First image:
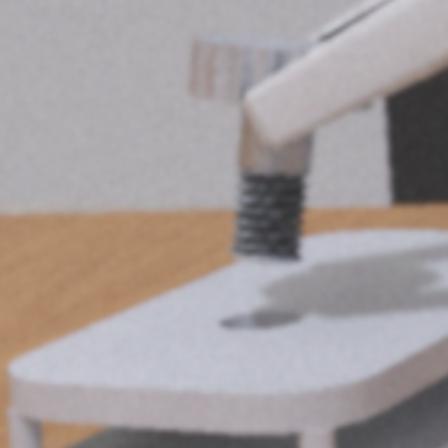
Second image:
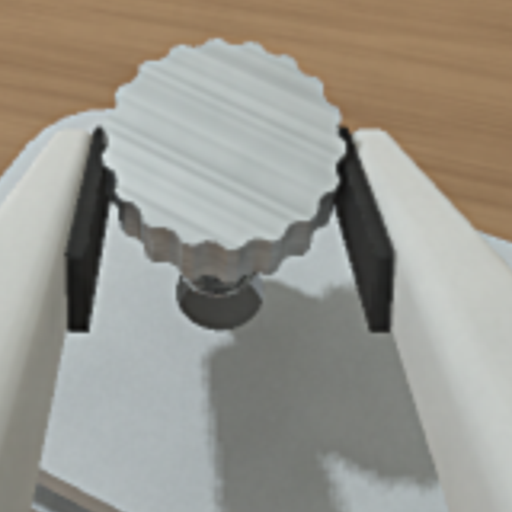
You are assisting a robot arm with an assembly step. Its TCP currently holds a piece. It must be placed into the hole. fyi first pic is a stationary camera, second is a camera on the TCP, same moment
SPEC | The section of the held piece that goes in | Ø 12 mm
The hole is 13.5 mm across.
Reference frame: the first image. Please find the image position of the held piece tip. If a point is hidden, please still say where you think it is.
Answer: (265, 258)
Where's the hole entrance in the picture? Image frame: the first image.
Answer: (260, 320)
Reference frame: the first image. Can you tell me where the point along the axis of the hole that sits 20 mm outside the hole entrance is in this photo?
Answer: (251, 196)
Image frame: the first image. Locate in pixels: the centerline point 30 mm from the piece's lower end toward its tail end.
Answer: (283, 68)
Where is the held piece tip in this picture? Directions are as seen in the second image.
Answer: (217, 260)
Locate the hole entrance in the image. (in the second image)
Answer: (219, 290)
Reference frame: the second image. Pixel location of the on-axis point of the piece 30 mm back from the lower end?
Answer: (222, 152)
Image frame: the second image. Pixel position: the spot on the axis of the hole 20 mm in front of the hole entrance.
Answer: (215, 209)
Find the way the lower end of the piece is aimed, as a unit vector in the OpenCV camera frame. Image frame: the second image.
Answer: [0.00, 0.64, 0.77]
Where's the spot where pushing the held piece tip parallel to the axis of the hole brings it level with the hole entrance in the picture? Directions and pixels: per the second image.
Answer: (220, 299)
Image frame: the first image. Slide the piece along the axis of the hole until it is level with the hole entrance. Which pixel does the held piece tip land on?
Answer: (270, 319)
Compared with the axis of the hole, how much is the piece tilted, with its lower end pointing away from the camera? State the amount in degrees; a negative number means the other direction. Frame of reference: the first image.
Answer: -3
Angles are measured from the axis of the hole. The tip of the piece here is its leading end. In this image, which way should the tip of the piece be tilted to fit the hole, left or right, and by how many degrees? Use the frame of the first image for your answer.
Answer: Right, 9 degrees
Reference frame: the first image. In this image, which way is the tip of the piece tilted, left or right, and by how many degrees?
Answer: Left, 9 degrees
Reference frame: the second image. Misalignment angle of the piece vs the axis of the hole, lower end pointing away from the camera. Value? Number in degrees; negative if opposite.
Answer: 9
